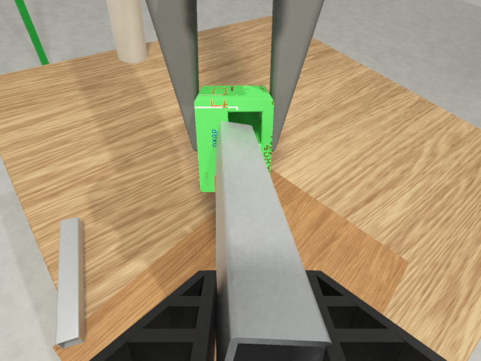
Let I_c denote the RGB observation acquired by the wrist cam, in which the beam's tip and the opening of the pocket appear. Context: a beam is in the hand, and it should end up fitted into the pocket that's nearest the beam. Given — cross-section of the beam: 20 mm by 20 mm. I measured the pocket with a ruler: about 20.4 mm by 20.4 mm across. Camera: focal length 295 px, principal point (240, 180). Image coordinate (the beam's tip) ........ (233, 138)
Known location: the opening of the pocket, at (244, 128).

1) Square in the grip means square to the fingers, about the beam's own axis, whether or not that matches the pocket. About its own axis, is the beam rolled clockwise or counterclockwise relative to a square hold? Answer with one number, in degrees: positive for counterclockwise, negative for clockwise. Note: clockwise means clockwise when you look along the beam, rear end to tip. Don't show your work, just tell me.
-10

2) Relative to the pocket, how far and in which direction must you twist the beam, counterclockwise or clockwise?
Twist it 10° counterclockwise.

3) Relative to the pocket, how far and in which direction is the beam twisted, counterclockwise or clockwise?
It's twisted 10° clockwise.

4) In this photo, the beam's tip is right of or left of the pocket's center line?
Left

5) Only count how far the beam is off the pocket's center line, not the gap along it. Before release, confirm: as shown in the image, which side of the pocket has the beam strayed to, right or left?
Left

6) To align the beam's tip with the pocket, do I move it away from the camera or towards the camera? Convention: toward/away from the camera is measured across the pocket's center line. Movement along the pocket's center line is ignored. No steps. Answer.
Towards

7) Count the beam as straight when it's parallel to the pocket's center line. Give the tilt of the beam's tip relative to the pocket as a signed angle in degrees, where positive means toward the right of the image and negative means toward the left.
-3°

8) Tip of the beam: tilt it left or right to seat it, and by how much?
Right by 3°

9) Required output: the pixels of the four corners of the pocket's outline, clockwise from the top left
(227, 112), (262, 112), (261, 144), (228, 144)

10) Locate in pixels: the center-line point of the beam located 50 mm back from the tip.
(239, 175)

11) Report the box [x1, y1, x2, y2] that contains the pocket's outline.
[227, 112, 262, 144]

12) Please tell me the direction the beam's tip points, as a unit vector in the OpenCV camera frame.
[-0.08, -0.46, 0.88]

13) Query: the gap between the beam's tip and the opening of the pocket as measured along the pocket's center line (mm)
1 mm

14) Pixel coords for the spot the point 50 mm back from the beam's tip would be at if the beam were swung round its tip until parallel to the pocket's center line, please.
(234, 175)

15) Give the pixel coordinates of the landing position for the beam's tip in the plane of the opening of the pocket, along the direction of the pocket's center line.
(233, 138)
